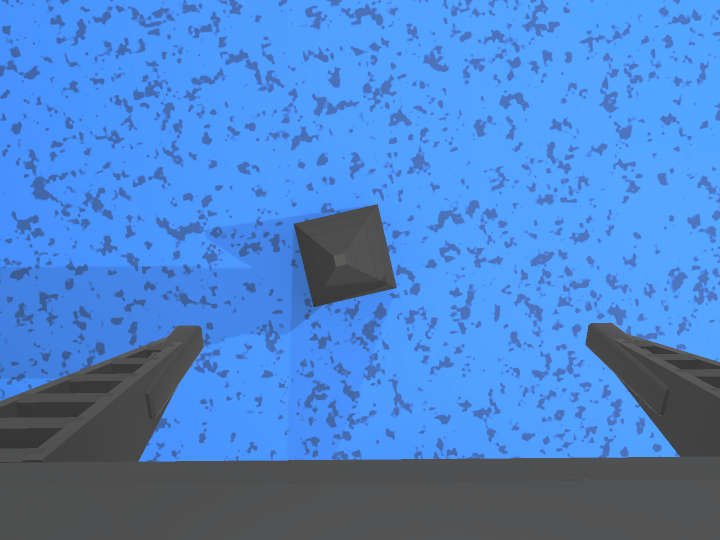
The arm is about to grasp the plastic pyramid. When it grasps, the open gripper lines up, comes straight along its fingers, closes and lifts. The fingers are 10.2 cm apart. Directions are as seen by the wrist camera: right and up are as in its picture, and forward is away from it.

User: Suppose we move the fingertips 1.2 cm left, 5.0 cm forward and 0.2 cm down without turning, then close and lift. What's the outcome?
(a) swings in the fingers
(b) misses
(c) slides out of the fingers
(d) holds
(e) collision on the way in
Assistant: b
